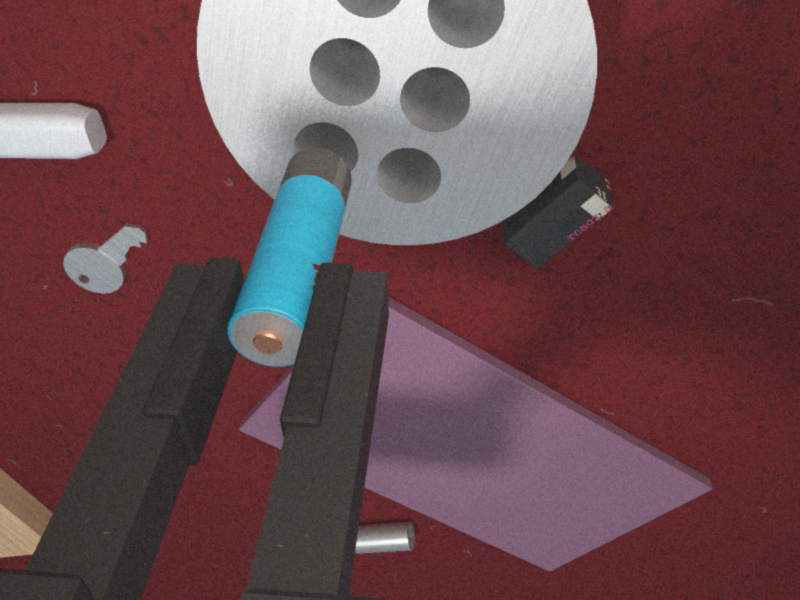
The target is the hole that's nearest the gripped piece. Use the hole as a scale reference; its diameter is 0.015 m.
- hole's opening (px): (325,152)
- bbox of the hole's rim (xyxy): [293, 122, 358, 179]
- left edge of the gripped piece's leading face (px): (288,164)
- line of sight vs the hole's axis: 32°
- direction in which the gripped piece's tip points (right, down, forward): [0.09, -0.68, 0.72]
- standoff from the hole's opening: 9.9 mm
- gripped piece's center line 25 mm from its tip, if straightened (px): (297,245)
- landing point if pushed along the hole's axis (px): (327,151)

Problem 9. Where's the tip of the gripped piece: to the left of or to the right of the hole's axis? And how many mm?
0.2 mm right
